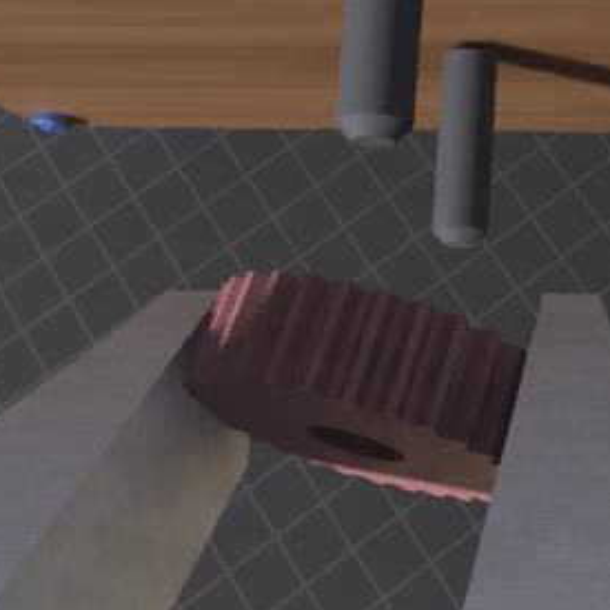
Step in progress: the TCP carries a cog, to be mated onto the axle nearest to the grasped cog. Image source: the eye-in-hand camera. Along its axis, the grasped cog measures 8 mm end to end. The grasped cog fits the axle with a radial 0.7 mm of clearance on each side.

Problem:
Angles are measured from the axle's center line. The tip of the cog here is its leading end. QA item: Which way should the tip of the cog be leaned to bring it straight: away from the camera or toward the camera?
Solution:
The tip should be leaned 9.0° toward the camera.
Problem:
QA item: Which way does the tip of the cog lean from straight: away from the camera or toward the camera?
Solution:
The tip leans 9.0° away from the camera.
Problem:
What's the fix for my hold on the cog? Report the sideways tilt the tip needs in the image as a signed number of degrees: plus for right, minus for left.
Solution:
-14.1°
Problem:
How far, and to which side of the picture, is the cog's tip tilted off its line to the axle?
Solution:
14.1° to the right
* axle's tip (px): (372, 141)
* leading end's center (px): (389, 343)
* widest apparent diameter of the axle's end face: 43 px
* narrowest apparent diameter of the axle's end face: 11 px
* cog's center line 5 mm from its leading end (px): (368, 405)
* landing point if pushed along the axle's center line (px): (404, 149)
